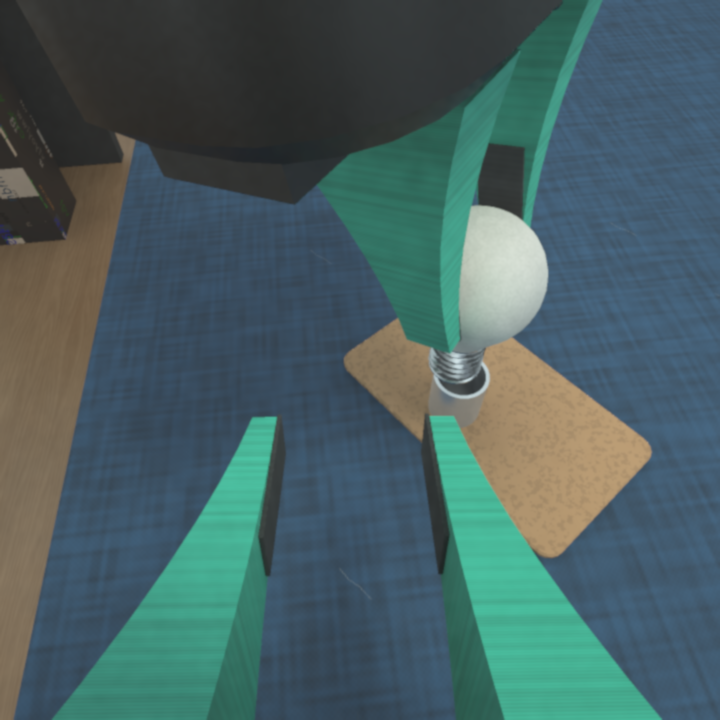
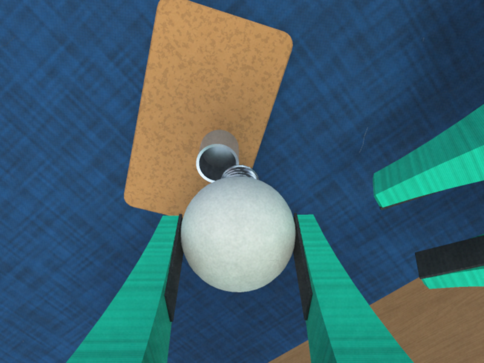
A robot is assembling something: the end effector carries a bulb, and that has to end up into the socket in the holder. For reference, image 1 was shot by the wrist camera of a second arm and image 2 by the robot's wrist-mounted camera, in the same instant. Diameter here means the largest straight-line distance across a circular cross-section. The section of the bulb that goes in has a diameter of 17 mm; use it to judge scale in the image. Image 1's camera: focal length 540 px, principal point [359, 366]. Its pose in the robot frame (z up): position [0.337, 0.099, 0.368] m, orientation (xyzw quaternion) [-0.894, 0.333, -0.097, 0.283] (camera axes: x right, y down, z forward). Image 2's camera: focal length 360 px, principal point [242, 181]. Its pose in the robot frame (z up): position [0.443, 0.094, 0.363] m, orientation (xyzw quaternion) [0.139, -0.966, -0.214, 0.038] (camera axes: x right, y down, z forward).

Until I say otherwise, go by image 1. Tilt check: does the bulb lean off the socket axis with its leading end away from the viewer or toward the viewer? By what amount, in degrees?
Toward, 1°

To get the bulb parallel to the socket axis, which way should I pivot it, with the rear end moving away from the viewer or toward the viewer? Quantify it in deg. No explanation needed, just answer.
Toward, 1°

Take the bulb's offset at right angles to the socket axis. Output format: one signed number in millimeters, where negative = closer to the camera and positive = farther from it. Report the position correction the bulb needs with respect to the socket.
9.8

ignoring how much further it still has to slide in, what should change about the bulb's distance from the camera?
make it farther

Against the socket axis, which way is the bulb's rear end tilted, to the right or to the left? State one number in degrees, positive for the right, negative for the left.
0
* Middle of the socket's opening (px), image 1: [461, 374]
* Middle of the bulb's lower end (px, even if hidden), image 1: [453, 364]
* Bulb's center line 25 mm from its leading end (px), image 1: [466, 312]
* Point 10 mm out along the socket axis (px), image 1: [465, 358]
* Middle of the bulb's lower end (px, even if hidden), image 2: [239, 182]
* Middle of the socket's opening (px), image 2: [217, 164]
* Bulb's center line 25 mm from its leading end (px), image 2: [238, 211]
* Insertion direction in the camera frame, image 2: [-0.01, -0.42, 0.91]
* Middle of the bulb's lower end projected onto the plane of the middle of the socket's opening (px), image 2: [239, 165]
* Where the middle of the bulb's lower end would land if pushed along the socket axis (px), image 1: [446, 394]
